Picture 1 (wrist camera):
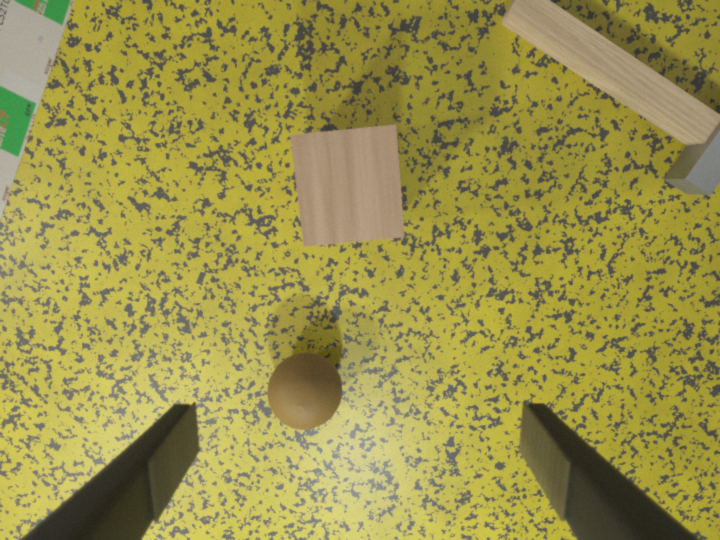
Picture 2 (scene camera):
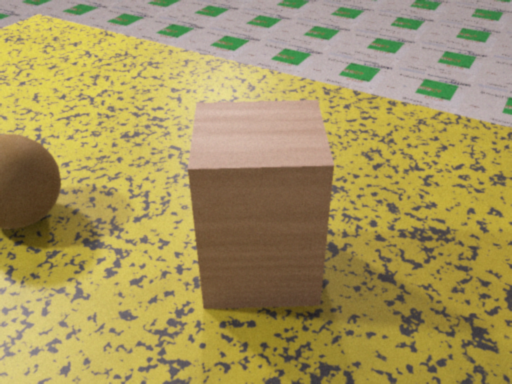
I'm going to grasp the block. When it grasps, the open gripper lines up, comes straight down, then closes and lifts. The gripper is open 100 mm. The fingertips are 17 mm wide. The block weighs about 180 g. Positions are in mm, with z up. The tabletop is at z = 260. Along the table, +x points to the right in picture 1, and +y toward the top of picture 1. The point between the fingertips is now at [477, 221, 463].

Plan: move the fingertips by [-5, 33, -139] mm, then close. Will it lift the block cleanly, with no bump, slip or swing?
No

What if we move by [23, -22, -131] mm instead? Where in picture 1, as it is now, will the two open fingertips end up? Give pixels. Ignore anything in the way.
[315, 342] and [476, 341]

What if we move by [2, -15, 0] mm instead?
[207, 468] and [522, 468]

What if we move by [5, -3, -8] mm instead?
[222, 421] and [526, 421]

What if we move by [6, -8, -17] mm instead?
[233, 419] and [517, 418]

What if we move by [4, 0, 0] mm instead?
[210, 426] and [532, 426]

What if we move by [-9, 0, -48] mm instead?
[219, 363] and [457, 363]

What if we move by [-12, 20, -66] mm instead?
[222, 304] and [443, 303]
